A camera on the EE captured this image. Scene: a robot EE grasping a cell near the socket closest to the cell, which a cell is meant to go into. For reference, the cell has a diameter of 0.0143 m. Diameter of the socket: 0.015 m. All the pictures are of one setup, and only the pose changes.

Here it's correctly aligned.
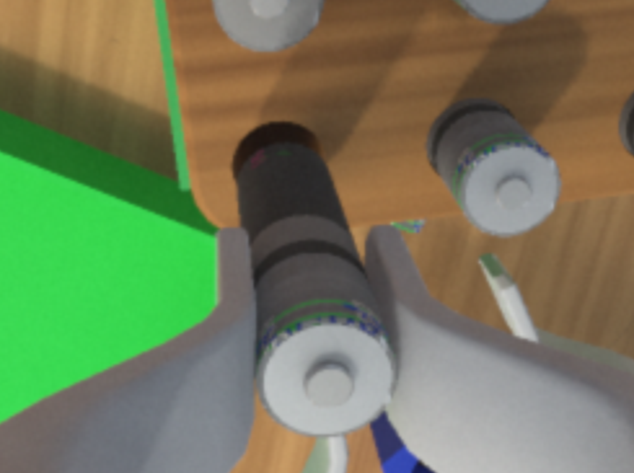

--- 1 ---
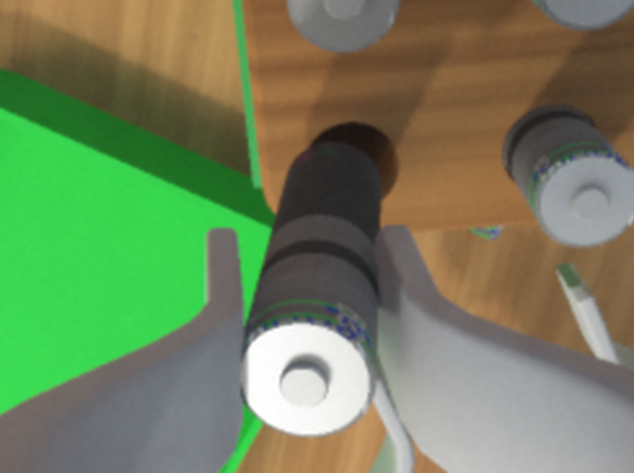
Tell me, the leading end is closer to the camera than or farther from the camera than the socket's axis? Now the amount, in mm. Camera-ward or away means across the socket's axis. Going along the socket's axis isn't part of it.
Closer, 0.6 mm
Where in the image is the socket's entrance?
(351, 167)
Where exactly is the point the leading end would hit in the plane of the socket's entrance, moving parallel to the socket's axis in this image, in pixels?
(331, 166)

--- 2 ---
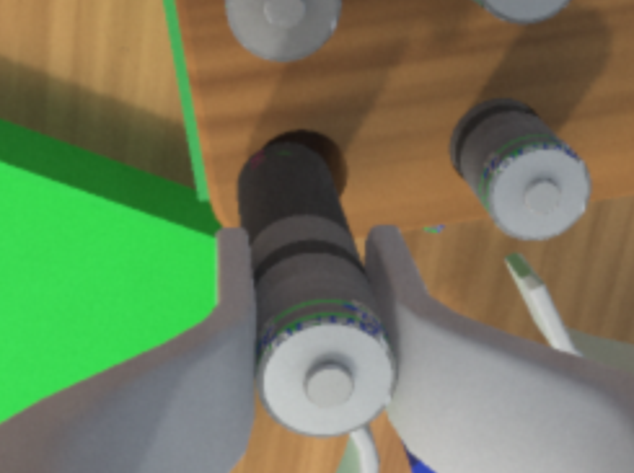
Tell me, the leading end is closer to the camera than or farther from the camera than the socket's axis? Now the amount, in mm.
Closer, 0.8 mm
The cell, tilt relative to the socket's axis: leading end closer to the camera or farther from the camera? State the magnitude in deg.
0°
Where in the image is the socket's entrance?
(299, 175)
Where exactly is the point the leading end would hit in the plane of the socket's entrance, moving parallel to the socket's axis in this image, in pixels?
(281, 174)
